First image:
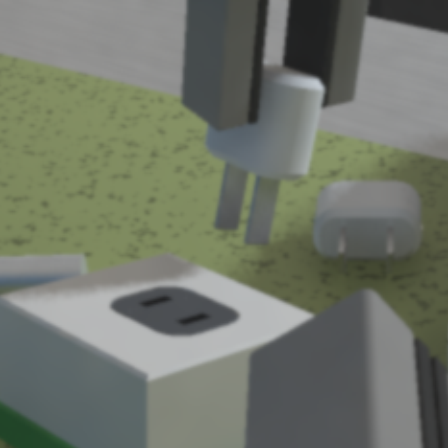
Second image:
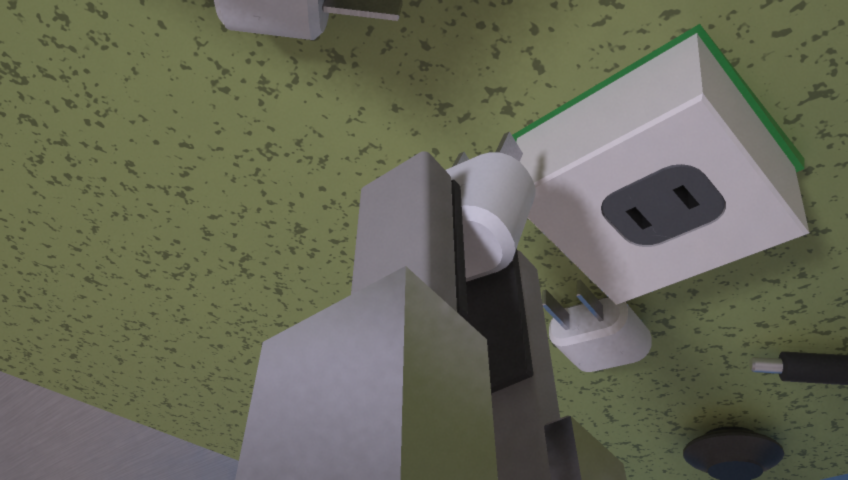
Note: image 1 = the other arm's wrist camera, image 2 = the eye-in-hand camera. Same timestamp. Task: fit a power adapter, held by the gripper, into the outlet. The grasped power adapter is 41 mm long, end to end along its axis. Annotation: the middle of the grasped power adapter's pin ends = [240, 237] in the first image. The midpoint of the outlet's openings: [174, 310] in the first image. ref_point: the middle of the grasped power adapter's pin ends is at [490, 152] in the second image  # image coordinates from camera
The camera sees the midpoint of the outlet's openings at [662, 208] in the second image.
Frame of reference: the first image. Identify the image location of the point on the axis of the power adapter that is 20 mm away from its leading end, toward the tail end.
[255, 156]
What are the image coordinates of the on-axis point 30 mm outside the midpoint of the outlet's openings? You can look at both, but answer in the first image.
[176, 174]
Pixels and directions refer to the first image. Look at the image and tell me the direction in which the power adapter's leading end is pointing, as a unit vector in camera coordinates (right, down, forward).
[-0.20, 0.93, 0.31]
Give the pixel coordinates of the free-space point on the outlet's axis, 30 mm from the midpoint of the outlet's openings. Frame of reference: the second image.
[664, 303]
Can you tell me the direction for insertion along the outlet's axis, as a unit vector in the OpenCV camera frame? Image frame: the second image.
[0.20, -0.71, 0.67]
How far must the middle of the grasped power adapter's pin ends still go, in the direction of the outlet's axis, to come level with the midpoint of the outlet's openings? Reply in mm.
2.8 mm
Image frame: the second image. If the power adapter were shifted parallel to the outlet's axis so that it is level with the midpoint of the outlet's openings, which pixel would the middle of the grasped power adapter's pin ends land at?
[492, 145]
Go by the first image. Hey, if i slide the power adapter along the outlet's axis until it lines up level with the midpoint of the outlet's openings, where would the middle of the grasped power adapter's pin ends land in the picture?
[240, 248]
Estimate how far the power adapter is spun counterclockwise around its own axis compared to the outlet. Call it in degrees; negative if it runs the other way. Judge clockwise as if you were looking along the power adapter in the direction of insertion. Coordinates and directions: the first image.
-7
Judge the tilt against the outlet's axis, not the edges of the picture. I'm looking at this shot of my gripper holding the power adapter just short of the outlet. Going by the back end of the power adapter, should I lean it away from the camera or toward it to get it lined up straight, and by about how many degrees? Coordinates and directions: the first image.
Toward the camera, 6°
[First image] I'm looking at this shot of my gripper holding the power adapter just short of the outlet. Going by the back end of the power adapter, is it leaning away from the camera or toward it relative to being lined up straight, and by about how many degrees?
Away from the camera, 6°
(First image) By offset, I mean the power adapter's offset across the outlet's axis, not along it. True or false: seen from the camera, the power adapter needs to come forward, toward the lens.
True
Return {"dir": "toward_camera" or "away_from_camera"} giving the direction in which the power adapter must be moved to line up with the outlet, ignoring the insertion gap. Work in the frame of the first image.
{"dir": "toward_camera"}
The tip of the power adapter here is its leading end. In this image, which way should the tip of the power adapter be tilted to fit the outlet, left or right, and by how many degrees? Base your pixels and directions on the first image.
Right, 9 degrees
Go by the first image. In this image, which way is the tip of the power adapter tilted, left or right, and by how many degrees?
Left, 9 degrees
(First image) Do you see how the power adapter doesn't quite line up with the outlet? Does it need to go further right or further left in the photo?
It needs to go further left.
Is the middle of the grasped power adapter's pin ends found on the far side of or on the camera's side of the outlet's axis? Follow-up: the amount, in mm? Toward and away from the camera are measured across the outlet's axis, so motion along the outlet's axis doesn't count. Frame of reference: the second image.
16.2 mm to the camera's side
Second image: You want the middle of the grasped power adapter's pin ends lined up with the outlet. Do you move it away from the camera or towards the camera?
away
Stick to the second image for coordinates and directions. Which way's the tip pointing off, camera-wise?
Away from the camera.
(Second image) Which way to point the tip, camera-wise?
Toward the camera.
